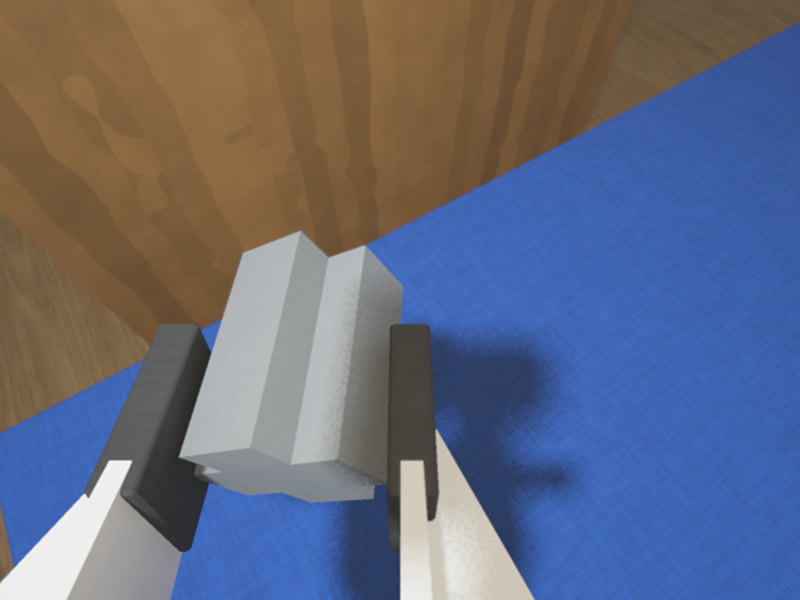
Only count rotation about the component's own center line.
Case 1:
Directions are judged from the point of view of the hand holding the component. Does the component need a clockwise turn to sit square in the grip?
Yes
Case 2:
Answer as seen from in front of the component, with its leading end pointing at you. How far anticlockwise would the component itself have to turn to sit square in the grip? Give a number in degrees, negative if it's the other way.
30
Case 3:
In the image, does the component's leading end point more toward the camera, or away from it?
Away
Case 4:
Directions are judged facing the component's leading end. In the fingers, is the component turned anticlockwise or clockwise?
Clockwise
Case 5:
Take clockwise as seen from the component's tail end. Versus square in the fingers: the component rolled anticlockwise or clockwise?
Anticlockwise
